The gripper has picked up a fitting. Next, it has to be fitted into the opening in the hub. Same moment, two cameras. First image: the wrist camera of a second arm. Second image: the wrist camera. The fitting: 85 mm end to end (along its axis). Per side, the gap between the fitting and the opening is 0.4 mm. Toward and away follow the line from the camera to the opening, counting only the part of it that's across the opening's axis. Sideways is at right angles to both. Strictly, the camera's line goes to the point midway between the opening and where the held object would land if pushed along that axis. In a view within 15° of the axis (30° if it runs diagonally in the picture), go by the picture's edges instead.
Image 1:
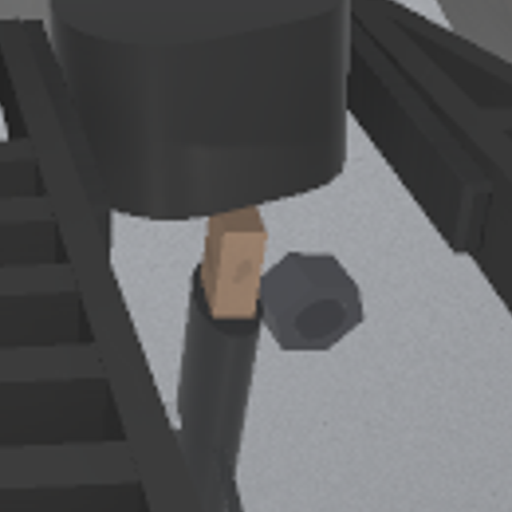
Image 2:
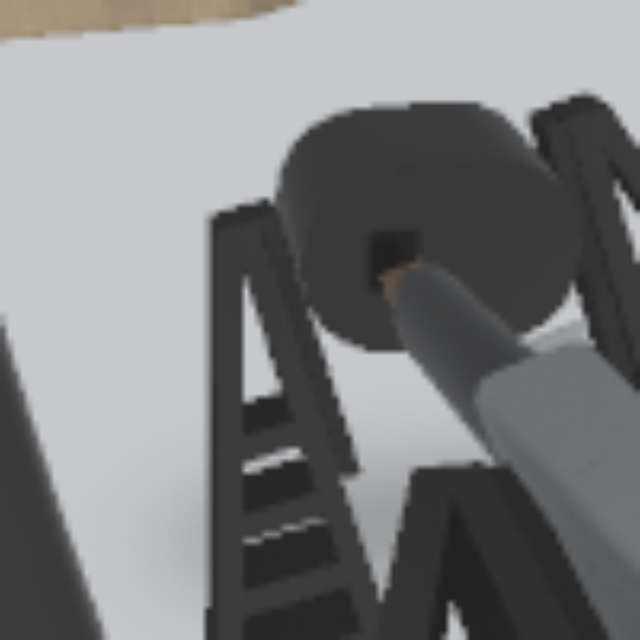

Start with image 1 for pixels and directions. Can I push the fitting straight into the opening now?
No. Swing the fitting's rear end 6° right and 12° toward the camera, pivoting on its tip. Roll it 19° clockwise, as seen from its rear end. Then slide it straight in.
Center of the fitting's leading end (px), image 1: (239, 212)
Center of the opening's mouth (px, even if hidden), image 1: (238, 144)
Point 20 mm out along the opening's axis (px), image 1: (241, 329)
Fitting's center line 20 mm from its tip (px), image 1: (217, 355)
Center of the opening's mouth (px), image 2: (394, 260)
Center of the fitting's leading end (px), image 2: (410, 293)
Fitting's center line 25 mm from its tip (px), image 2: (473, 361)
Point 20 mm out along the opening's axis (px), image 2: (444, 362)
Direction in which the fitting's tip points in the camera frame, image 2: [0.06, -0.15, 0.99]
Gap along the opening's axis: 7.1 mm
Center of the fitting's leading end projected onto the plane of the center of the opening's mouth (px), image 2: (394, 260)
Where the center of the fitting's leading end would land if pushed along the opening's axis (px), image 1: (238, 144)
